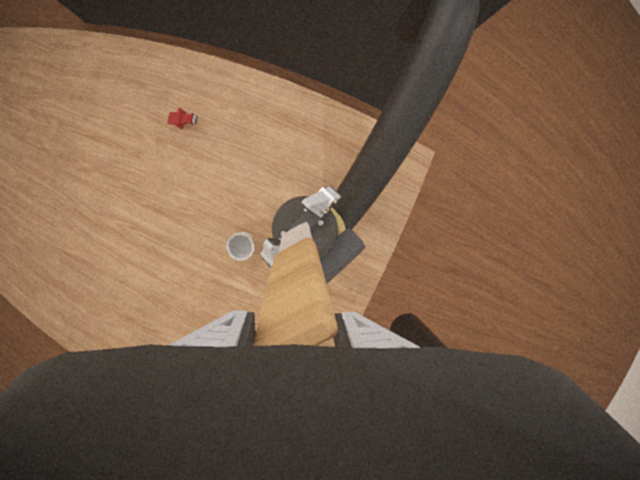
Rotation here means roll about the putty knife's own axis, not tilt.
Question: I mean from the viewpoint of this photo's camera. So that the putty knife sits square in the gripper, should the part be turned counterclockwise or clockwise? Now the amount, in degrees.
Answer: 31 degrees clockwise
